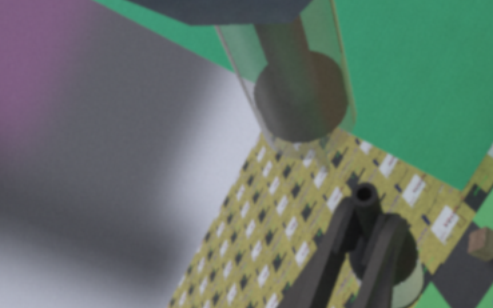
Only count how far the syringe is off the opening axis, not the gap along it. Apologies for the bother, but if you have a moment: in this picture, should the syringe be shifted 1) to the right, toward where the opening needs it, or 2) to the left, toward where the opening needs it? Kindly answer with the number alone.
1
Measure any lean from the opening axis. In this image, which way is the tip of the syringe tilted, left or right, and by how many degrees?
Left, 2 degrees
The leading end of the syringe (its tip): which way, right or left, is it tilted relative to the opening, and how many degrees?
Left, 2°
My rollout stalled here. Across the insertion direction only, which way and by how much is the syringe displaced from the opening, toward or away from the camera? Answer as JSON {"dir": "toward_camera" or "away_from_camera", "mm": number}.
{"dir": "away_from_camera", "mm": 2.9}
